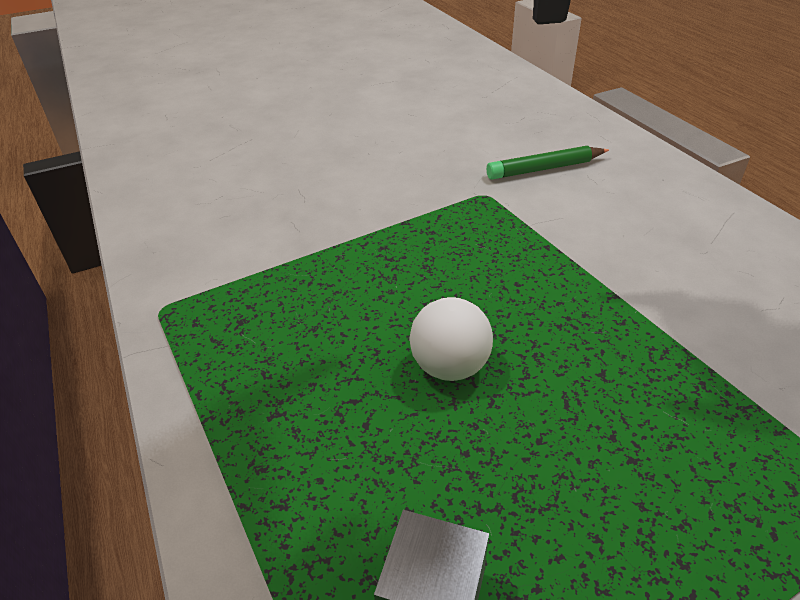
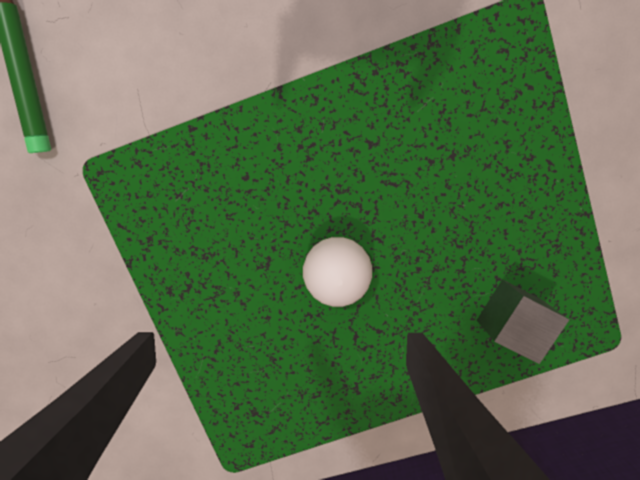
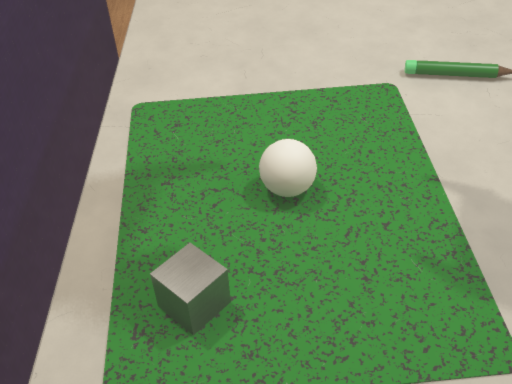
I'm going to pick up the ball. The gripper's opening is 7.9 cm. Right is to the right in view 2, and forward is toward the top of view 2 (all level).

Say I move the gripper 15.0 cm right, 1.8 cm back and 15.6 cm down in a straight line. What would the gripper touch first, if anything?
Nothing
